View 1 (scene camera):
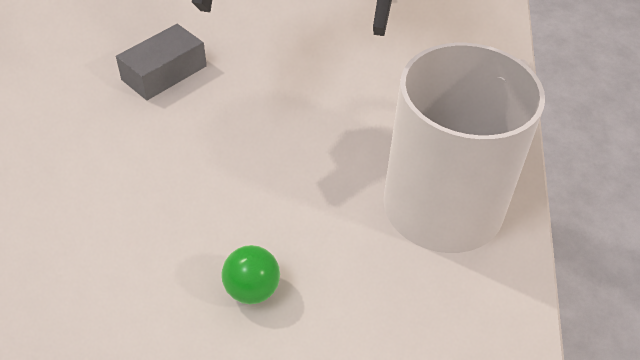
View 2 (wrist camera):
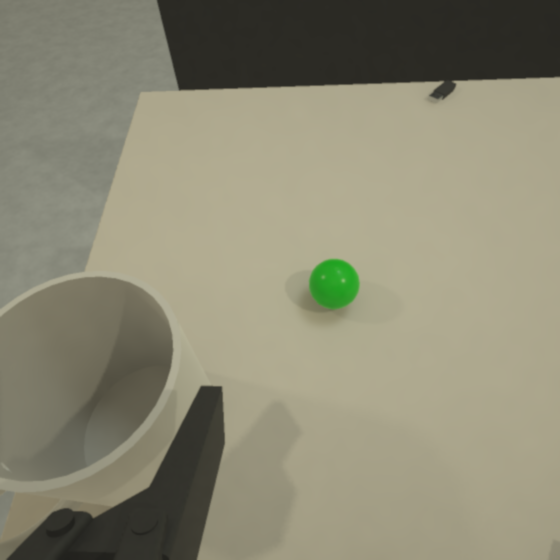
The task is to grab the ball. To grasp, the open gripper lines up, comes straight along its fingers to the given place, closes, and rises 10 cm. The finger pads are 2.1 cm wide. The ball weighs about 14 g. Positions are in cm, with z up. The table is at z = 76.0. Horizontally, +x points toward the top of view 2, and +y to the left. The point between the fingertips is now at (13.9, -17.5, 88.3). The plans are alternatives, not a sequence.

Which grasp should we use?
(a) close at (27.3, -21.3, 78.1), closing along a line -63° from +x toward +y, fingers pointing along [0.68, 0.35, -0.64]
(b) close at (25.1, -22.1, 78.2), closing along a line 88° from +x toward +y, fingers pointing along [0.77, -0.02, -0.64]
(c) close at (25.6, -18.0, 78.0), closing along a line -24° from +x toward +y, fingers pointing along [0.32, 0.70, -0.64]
(c)
